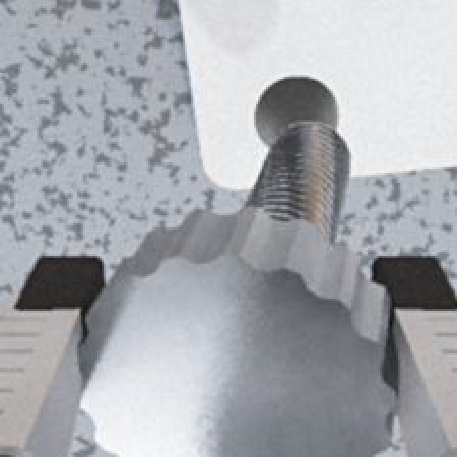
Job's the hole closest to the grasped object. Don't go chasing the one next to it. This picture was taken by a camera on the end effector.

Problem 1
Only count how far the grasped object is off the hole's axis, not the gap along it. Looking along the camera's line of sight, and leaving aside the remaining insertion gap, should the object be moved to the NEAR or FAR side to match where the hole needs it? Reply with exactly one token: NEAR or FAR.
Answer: NEAR
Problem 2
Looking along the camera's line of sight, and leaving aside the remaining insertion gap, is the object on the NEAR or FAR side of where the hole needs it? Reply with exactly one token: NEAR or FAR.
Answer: FAR
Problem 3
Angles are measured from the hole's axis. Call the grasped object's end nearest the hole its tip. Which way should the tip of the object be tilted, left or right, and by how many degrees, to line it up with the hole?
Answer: Left, 11 degrees
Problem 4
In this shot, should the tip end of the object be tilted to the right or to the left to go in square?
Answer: It should be tilted to the left.
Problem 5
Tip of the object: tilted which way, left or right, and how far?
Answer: 11° to the right
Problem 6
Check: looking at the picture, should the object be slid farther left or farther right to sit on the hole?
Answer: Farther left
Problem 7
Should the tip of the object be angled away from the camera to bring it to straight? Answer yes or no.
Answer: no
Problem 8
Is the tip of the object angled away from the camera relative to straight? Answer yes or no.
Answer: yes
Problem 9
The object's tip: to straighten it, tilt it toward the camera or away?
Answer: Toward, by 2°.
